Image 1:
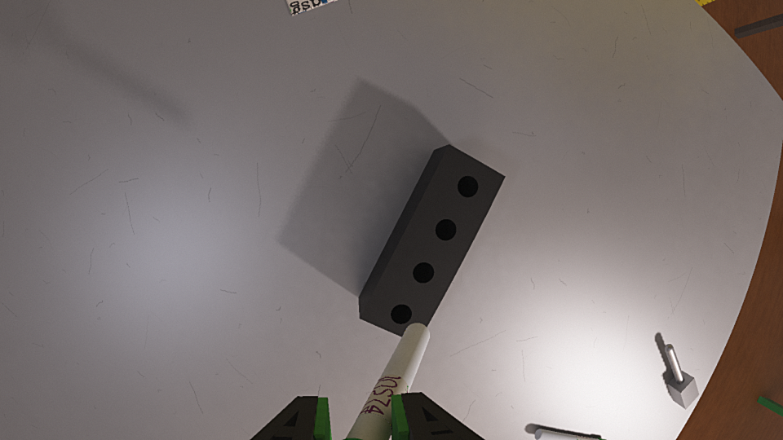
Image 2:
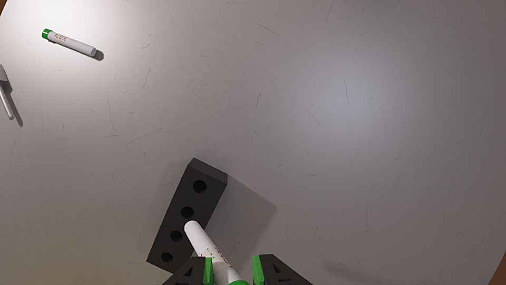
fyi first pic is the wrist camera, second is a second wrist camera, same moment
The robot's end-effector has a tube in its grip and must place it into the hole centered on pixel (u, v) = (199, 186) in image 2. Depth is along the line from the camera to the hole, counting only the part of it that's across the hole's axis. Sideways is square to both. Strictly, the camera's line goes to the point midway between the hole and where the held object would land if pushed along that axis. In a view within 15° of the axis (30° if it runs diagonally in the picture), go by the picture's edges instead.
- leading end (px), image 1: (418,333)
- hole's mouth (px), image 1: (401,314)
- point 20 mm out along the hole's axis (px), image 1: (407,330)
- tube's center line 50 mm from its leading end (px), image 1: (375,424)
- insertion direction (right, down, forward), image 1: [-0.11, -0.10, 0.99]
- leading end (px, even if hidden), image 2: (191,227)
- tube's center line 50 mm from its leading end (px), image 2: (224,276)
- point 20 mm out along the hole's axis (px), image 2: (196,195)
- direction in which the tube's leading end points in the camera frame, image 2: [-0.44, -0.04, 0.90]
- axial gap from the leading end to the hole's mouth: 45.5 mm
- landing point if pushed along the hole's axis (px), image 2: (200,199)
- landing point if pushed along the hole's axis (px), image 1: (401,294)
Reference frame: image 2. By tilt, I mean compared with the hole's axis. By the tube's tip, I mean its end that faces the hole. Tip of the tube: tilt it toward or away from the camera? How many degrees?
Toward, 11°
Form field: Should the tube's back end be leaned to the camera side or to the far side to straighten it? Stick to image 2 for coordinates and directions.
The back end should be leaned 11° to the far side.
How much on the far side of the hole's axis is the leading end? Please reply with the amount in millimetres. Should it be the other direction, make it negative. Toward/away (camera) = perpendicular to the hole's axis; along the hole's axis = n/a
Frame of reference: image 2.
8.8
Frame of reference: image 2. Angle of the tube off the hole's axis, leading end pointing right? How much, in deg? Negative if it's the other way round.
-18
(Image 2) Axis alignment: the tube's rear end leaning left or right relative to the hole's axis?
right
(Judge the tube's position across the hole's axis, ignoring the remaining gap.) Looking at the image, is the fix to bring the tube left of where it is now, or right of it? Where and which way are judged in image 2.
The fix is to bring it left.
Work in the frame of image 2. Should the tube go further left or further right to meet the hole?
left
